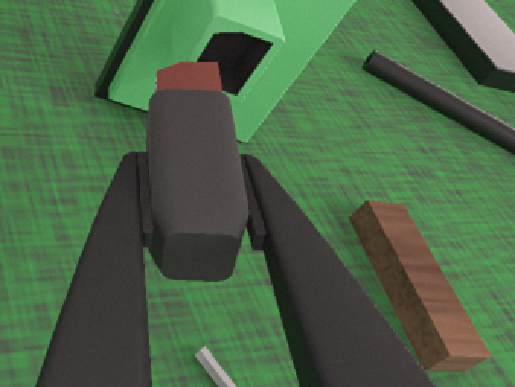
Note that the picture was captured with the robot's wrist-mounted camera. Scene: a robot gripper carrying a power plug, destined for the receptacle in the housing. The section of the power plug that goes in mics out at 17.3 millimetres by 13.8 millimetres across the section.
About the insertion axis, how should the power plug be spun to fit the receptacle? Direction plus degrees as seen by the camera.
CW 21°
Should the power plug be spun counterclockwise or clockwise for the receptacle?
Clockwise
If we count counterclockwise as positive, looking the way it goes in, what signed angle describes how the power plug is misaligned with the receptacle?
21°
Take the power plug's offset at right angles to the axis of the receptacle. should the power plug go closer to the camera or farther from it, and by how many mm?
closer to the camera, 2.7 mm
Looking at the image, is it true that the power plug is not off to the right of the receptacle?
Yes
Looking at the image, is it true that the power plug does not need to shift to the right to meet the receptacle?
No
